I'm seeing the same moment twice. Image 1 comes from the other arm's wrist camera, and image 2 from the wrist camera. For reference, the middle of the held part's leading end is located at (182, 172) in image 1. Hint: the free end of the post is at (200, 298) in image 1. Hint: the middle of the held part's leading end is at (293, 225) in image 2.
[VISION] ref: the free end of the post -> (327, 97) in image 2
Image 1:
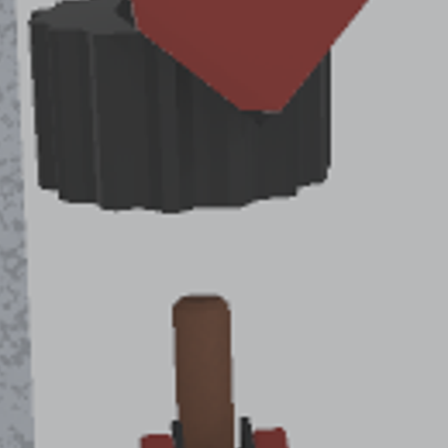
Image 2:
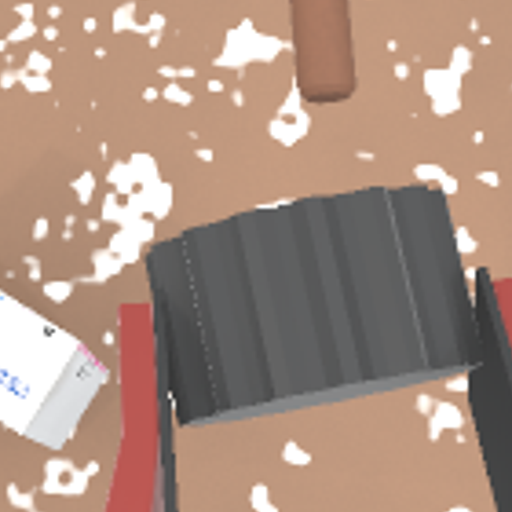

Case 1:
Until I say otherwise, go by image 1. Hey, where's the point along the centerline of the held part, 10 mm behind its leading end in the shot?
(179, 74)
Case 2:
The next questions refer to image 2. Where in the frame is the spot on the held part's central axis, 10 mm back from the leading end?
(315, 327)
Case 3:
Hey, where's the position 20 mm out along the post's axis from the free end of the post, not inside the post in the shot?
(346, 302)
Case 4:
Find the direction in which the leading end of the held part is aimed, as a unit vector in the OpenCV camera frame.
[-0.19, -0.96, 0.21]
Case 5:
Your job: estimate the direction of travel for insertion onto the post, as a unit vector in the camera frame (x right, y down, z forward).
[-0.06, -0.98, 0.21]
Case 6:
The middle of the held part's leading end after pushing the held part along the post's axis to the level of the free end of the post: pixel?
(282, 103)
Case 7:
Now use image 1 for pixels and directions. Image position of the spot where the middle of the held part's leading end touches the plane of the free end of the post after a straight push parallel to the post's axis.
(187, 290)
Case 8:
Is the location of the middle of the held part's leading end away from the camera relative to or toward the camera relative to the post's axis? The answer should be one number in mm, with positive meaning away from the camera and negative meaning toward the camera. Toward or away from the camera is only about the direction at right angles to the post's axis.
4
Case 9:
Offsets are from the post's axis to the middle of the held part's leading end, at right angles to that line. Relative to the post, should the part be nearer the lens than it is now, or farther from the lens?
Nearer
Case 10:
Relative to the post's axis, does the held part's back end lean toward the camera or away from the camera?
toward
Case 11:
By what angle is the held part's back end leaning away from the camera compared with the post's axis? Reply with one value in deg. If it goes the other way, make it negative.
-7
